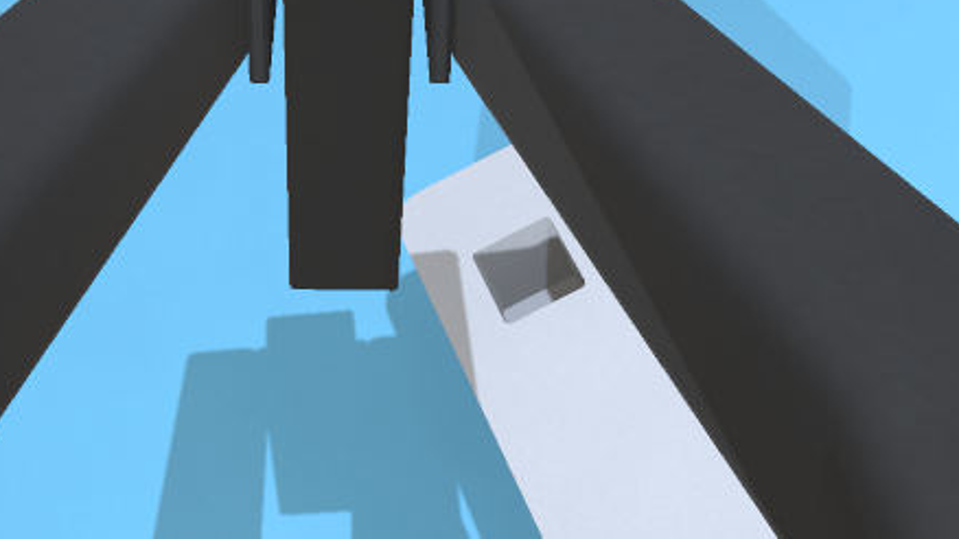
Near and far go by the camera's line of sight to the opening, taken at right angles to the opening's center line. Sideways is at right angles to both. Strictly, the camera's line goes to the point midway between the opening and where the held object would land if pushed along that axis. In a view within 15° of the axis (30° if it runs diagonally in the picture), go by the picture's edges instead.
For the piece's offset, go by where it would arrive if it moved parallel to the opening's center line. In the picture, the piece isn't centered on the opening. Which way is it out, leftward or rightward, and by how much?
Leftward, 16.8 mm
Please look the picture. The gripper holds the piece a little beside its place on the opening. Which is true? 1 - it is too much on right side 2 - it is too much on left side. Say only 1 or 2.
2
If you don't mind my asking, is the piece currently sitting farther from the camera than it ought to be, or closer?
closer
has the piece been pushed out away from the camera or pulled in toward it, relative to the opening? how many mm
pulled in toward the camera, 11.1 mm
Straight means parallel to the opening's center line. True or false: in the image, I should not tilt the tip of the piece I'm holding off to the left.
True
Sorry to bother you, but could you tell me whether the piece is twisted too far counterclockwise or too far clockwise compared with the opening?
Clockwise
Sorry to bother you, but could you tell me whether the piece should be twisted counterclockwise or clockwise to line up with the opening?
Counterclockwise
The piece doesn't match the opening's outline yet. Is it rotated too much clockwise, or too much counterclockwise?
It's rotated too much clockwise.
